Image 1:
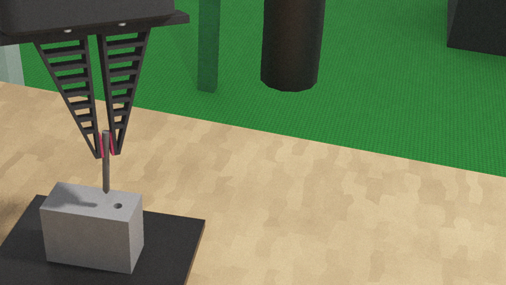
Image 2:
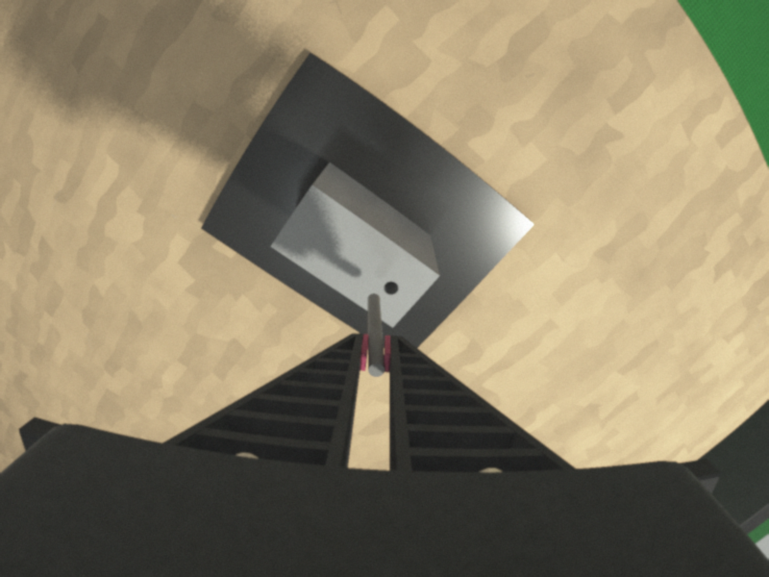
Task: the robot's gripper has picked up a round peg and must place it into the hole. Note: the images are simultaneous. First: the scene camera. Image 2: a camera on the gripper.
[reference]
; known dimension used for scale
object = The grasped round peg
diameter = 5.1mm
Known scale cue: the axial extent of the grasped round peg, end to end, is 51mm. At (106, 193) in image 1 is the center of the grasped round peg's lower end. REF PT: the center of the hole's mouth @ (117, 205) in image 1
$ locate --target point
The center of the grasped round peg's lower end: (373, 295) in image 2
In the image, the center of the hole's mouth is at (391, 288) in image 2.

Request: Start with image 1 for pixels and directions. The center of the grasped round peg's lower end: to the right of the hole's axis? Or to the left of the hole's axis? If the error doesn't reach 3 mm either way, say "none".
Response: Left

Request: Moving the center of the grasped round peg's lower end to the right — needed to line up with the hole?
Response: Yes

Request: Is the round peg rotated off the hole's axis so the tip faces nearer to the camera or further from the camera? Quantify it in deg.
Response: 2.3 deg nearer

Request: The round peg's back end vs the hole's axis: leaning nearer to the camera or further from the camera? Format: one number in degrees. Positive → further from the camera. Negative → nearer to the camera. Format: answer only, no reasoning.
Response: 2.3

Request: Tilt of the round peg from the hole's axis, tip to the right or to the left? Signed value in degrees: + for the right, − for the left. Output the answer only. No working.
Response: -2.8

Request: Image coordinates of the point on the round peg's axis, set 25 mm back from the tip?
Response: (105, 164)

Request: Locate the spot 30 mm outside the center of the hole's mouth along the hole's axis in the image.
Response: (115, 172)

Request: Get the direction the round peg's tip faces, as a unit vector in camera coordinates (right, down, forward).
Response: [-0.10, 0.85, 0.51]

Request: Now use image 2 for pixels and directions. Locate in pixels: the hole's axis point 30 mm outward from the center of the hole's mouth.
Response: (390, 324)

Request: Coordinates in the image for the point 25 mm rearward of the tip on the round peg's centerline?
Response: (374, 326)

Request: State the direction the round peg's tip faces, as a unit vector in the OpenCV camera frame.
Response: [-0.02, -0.44, 0.90]

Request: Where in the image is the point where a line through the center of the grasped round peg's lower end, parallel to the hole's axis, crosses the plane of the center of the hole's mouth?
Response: (374, 282)

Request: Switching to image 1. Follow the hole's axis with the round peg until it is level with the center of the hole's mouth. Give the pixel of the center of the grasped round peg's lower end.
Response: (107, 206)

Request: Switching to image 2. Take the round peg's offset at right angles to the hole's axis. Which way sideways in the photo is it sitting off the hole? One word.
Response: left

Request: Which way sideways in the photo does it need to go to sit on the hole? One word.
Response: right
